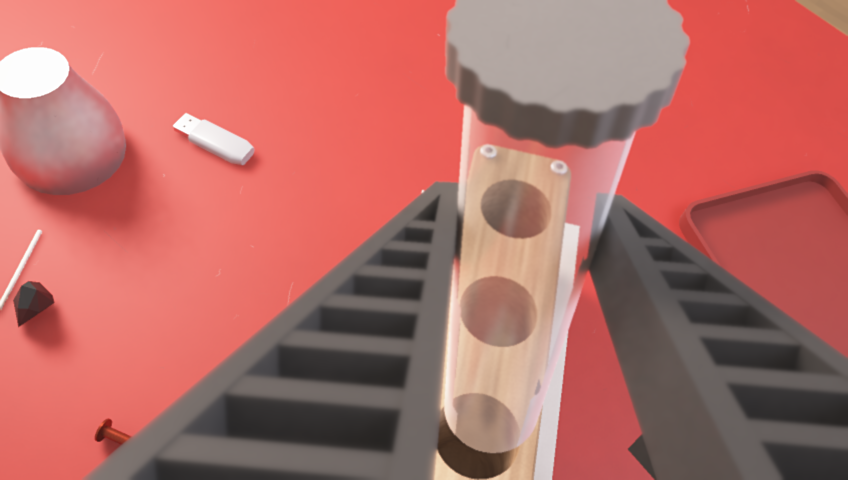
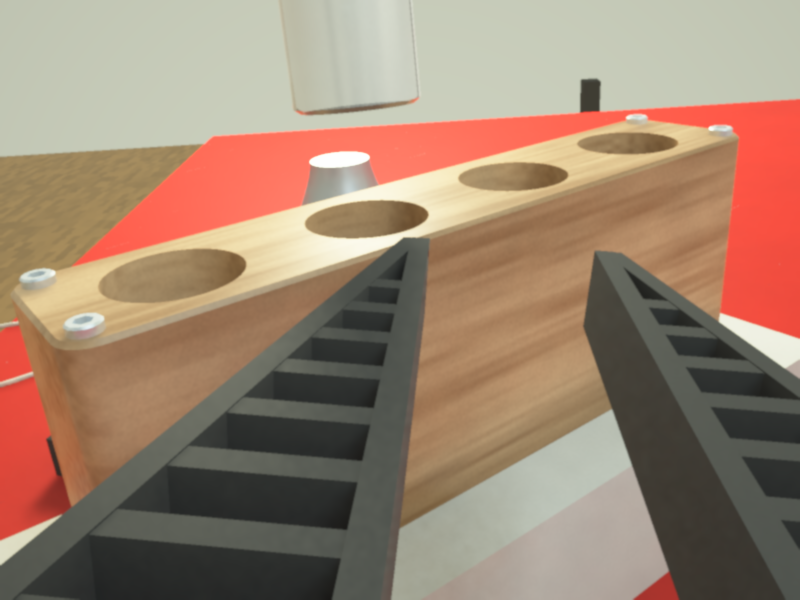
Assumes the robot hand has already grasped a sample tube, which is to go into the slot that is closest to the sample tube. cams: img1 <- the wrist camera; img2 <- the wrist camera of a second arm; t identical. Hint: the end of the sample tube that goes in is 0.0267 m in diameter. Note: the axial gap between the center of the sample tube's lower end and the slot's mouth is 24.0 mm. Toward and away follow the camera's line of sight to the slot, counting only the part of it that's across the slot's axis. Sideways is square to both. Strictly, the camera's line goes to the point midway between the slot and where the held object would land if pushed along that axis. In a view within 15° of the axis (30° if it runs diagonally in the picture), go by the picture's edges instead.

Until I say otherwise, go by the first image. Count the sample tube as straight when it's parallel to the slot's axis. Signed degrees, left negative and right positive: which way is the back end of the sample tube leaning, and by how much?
-6°
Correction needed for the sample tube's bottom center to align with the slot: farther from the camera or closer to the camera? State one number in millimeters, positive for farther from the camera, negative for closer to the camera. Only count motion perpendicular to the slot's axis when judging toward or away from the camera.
-0.1
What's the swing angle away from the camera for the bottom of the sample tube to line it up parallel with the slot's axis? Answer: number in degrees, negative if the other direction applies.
0
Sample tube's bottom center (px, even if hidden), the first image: (490, 408)
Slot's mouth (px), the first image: (477, 434)
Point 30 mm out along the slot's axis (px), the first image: (494, 401)
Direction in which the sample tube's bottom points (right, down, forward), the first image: [0.00, 0.59, 0.81]
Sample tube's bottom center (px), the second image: (357, 107)
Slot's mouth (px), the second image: (366, 217)
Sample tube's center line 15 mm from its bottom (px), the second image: (348, 32)
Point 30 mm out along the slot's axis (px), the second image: (354, 78)
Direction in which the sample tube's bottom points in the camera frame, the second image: [0.10, 0.95, 0.30]
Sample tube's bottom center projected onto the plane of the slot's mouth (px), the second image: (366, 217)
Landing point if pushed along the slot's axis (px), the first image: (477, 434)
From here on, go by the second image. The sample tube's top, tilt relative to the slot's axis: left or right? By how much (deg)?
Left, 2 deg
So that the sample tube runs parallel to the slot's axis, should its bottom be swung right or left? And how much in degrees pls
Left, 2 deg
